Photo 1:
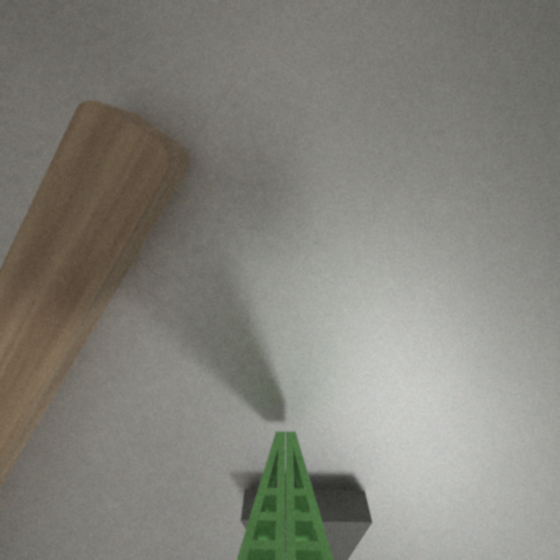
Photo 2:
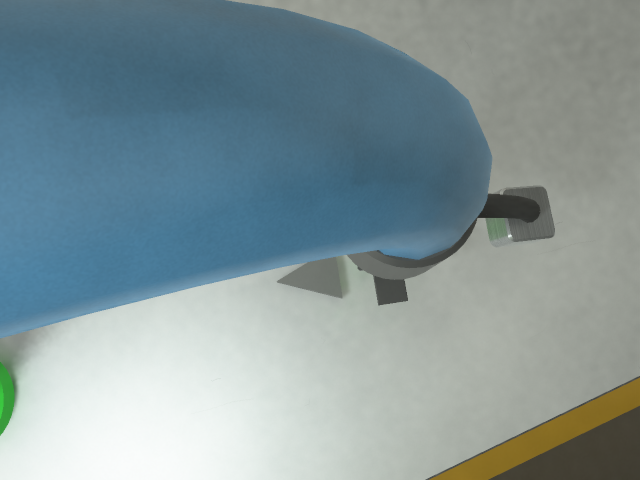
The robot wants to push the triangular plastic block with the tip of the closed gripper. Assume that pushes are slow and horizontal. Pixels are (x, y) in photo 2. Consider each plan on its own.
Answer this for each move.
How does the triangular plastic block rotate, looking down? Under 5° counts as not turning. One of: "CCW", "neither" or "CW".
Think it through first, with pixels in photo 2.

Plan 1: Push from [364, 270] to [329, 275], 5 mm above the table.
Center of mass: [317, 275]
Looking along the push, its line passes 1 mm left of the center of mass.
That leaves almost no lever to turn it.
Answer: neither

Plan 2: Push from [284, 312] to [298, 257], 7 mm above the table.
Center of mass: [317, 275]
Looking along the push, its line passes 20 mm left of the center of mass.
Pushing on the left turns it clockwise.
Answer: CW
